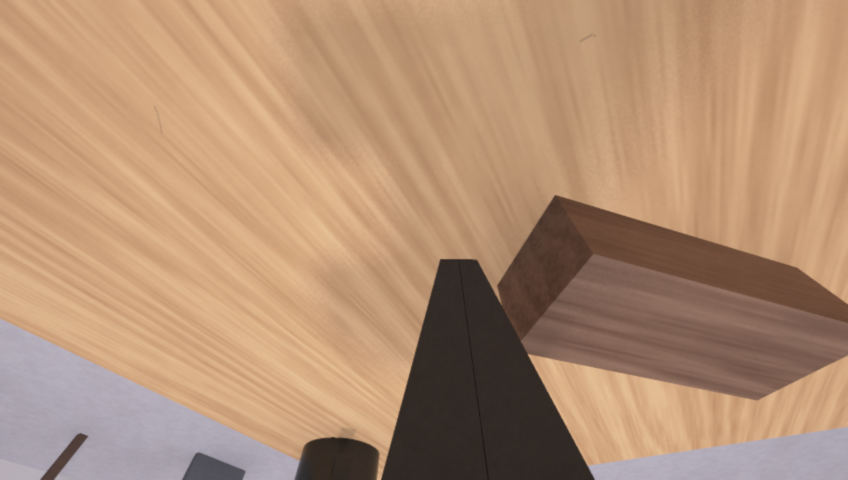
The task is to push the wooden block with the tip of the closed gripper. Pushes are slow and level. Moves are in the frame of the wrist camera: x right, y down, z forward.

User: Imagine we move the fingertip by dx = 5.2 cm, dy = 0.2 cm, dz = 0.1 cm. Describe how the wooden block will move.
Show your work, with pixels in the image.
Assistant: The push goes from (457, 269) to (610, 275).
In the image, it goes mostly right.
The center of mass is at (664, 306). Projected to the push's height, it's at (680, 326).
The push's line passes above the center of mass.
Pushing right, above the center of mass, turns it clockwise.
Answer: It slides, and turns clockwise by about 5° (seen from above).

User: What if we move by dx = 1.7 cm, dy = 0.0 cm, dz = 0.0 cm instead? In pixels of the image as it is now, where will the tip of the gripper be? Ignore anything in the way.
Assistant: (507, 268)
